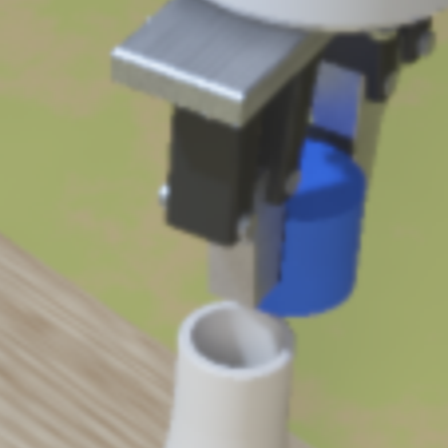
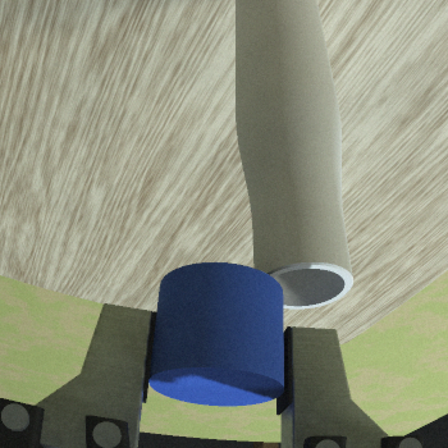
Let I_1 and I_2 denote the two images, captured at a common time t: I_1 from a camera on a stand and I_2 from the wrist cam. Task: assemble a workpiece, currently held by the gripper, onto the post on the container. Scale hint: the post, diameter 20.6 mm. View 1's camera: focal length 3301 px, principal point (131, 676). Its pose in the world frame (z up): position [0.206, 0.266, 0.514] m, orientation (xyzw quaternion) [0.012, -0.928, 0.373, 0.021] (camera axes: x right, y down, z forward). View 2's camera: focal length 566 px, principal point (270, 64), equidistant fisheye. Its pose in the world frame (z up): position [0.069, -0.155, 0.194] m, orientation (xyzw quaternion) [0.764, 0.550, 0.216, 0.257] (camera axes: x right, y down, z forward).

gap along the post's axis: 2 mm
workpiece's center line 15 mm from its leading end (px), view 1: (294, 207)
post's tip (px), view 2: (304, 288)

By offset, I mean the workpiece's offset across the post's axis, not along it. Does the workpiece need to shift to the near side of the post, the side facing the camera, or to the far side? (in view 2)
far
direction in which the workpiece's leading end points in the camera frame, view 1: [-0.05, 0.73, 0.69]
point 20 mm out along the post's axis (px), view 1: (246, 248)
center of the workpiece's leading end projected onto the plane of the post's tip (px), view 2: (221, 282)
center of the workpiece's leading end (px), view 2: (221, 291)
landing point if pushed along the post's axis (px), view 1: (286, 285)
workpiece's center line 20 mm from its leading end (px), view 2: (216, 385)
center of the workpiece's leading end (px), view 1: (287, 276)
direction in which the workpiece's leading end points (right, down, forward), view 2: [0.00, -0.64, 0.77]
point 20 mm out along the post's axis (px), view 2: (312, 377)
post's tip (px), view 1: (237, 337)
